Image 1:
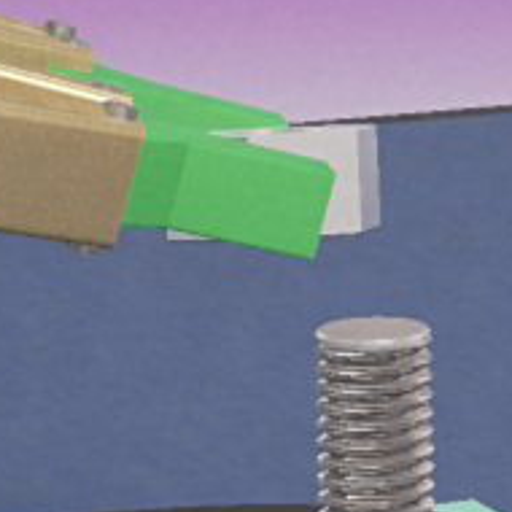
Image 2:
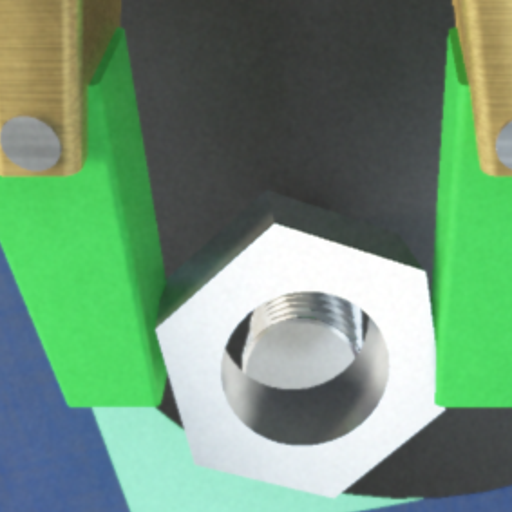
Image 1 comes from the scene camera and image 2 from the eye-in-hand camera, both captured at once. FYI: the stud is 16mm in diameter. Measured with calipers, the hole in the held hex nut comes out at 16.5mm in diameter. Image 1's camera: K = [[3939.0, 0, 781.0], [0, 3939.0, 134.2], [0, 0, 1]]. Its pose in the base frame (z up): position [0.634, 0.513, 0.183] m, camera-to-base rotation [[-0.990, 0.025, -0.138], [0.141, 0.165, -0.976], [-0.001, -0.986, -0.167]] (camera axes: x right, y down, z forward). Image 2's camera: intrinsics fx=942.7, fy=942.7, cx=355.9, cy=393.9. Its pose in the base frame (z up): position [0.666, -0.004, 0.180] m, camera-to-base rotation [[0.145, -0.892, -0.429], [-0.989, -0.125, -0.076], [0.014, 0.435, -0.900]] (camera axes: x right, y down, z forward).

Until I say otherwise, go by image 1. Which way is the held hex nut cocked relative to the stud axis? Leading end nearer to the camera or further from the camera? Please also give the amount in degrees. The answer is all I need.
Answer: 7° nearer

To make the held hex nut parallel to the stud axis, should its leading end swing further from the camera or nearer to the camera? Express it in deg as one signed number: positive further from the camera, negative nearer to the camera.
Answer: 7

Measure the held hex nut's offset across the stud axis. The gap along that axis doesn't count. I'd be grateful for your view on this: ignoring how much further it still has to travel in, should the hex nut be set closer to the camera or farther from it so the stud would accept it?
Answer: farther

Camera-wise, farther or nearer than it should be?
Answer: Nearer

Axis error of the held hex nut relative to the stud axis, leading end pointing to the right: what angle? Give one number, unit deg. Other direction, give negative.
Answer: 2
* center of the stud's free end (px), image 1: [372, 328]
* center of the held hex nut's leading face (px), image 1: [275, 233]
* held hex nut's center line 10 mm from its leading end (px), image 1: [272, 158]
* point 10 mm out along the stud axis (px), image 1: [371, 255]
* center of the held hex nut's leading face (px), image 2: [294, 321]
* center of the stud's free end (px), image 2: [302, 375]
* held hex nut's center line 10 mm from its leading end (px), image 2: [303, 356]
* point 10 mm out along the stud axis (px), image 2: [298, 410]
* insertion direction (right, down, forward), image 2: [-0.01, -0.44, 0.90]
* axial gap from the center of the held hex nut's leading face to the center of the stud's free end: 14 mm
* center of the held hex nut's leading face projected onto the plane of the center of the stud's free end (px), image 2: [299, 280]
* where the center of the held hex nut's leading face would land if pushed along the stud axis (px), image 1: [277, 334]

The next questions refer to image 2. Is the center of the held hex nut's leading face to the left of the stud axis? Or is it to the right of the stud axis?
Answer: left

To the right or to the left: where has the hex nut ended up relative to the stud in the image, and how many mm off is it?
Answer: To the left, 2 mm
